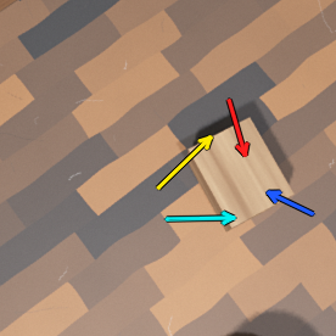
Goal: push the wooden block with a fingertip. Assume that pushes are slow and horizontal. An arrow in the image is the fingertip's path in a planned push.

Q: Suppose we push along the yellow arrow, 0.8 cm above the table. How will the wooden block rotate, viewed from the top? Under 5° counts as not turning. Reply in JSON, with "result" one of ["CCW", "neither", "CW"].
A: {"result": "CW"}
